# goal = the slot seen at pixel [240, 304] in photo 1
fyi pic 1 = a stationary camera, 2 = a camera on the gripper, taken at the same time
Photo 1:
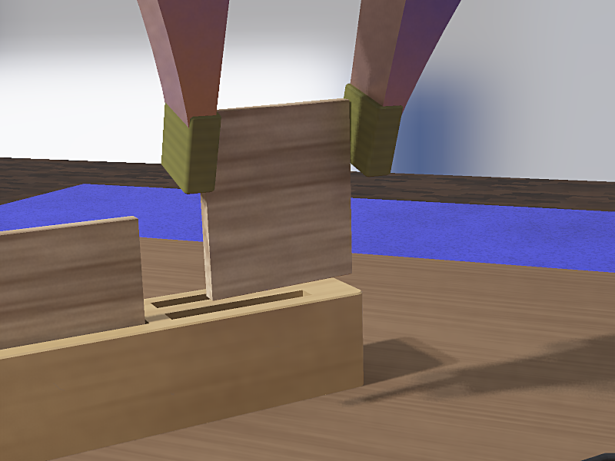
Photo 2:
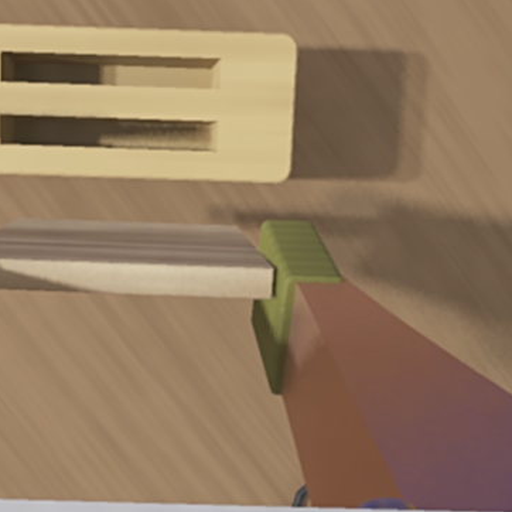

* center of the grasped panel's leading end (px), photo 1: [281, 285]
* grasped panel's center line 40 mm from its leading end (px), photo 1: [276, 140]
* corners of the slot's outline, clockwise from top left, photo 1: [164, 313], [302, 290], [312, 294], [171, 319]
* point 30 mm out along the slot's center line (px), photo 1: [236, 203]
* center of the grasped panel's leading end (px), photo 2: [125, 232]
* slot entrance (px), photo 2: [108, 132]
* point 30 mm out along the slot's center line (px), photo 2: [103, 127]
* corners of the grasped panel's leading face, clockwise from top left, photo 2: [17, 217], [236, 225], [235, 247], [16, 239]
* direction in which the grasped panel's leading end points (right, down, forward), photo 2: [0.03, -0.14, 0.99]
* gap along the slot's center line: 9.8 mm
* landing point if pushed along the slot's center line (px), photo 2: [126, 228]
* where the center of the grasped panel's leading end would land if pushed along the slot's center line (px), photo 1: [282, 319]
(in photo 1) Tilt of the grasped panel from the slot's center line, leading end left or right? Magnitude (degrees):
0°
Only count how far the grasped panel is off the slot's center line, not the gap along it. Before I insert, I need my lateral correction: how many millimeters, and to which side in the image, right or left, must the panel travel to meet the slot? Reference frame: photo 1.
11.9 mm, left
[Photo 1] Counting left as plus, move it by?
11.9 mm
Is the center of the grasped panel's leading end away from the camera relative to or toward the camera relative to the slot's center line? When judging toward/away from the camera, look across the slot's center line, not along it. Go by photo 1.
toward
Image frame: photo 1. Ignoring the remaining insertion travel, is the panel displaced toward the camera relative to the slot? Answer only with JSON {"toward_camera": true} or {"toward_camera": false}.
{"toward_camera": true}
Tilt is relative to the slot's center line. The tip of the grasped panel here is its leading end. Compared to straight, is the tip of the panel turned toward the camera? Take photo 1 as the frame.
No
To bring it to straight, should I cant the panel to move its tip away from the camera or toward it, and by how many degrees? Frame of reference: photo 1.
Tip toward the camera, 2°
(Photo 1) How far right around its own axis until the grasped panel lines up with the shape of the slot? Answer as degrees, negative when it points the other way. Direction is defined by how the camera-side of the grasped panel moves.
0
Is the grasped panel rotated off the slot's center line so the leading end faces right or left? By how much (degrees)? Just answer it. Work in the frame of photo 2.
right, 1°
